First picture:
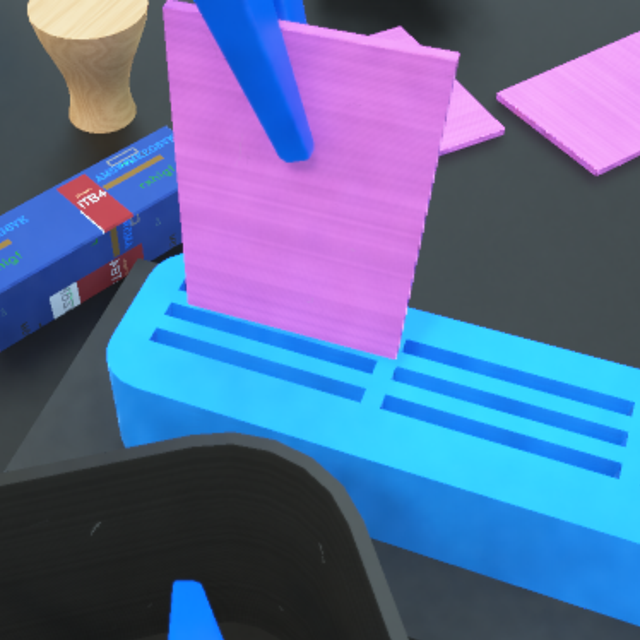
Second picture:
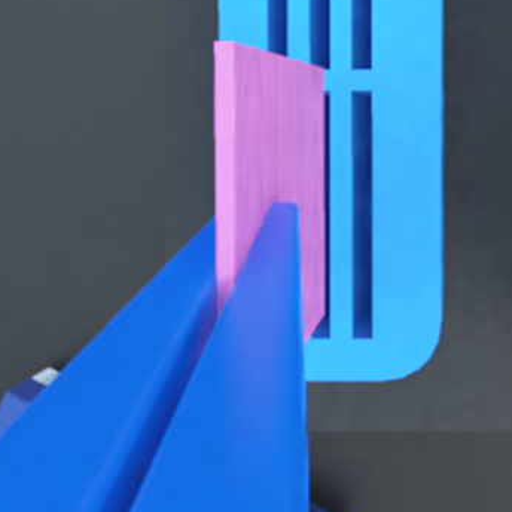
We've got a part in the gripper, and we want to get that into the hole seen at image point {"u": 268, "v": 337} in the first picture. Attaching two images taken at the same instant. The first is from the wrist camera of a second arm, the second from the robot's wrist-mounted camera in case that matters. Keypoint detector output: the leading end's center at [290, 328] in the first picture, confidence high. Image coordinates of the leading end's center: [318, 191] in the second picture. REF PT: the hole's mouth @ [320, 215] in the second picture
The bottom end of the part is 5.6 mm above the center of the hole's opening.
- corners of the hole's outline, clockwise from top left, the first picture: [171, 302], [377, 360], [372, 374], [163, 314]
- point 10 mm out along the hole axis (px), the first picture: [269, 306]
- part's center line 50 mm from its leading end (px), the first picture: [300, 133]
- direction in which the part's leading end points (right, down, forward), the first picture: [0.04, 0.52, 0.85]
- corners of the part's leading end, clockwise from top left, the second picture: [311, 68], [323, 68], [324, 313], [313, 313]
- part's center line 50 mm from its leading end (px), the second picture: [261, 224]
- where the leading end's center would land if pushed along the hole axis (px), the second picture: [322, 189]
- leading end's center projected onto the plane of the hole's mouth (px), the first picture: [288, 345]

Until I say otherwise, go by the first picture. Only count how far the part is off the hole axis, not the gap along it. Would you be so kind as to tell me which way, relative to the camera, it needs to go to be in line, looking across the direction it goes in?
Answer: Away from the camera

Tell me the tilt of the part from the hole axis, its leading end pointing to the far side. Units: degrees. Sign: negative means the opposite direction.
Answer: 0

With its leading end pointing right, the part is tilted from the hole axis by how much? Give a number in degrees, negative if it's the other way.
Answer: 1

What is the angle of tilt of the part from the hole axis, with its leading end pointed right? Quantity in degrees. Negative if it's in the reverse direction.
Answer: 1

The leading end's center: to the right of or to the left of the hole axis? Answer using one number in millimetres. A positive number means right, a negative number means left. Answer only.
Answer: 4.9

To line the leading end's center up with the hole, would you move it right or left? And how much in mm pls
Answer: left, 4.9 mm

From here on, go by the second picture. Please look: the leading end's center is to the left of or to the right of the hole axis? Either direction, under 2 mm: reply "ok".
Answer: ok

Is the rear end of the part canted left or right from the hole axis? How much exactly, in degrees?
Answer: 0°
